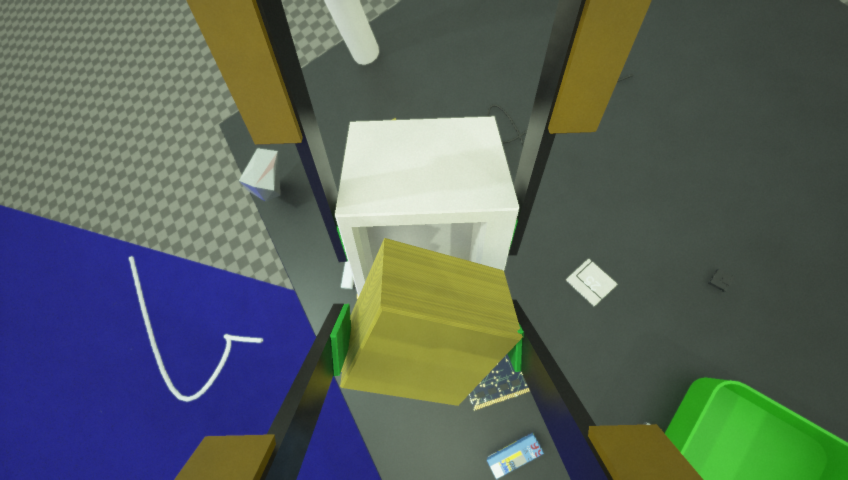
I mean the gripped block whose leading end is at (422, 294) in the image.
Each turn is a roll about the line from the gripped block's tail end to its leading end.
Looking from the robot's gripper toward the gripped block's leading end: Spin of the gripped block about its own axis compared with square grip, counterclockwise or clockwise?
clockwise
